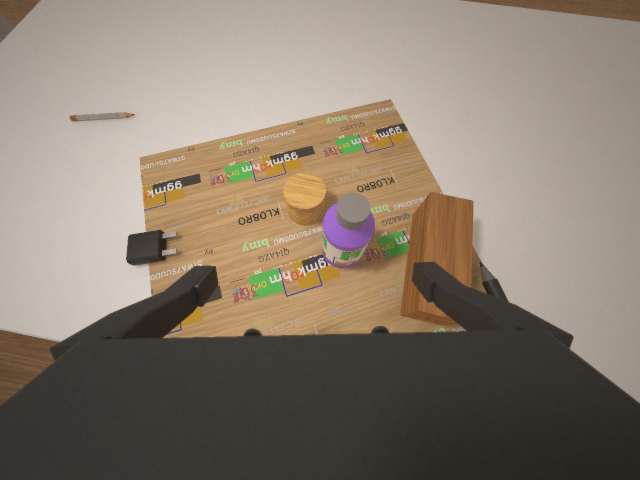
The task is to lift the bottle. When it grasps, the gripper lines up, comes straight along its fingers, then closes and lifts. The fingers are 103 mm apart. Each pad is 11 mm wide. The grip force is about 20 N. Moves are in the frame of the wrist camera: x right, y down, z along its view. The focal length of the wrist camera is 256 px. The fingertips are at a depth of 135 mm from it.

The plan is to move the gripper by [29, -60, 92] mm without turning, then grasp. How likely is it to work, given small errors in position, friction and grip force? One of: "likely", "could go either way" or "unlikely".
could go either way
